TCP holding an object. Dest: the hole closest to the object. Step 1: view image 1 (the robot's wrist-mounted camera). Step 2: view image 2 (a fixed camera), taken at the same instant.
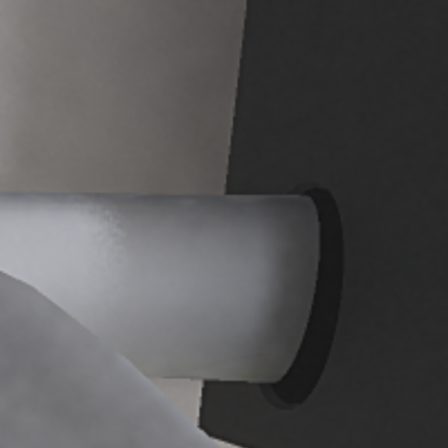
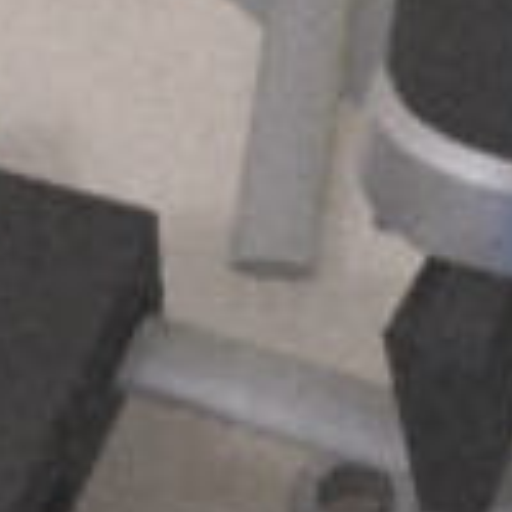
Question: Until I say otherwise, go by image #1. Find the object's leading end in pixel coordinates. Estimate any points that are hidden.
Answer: x=287, y=290
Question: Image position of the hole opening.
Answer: x=294, y=297
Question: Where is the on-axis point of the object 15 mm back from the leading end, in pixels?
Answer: x=140, y=286
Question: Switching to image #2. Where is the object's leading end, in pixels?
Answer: x=131, y=350
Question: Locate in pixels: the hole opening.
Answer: x=131, y=345
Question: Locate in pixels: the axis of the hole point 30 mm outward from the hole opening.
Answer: x=269, y=384
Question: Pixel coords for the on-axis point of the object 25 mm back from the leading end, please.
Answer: x=246, y=385
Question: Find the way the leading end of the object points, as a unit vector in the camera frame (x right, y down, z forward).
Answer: [-0.94, -0.29, 0.17]
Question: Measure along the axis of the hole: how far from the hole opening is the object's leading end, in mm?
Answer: 0.3 mm
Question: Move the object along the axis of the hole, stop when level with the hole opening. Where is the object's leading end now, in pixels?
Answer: x=130, y=349
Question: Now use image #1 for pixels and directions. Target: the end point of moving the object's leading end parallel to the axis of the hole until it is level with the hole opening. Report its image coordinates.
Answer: x=290, y=291
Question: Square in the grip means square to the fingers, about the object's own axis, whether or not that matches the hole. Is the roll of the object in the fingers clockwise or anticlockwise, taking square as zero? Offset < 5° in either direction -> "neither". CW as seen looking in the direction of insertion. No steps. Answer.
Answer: anticlockwise
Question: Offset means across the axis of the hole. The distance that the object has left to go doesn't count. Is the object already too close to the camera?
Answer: No
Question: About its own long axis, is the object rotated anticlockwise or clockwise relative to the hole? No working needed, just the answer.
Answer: clockwise
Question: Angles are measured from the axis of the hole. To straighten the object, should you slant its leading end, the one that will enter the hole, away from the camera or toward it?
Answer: away
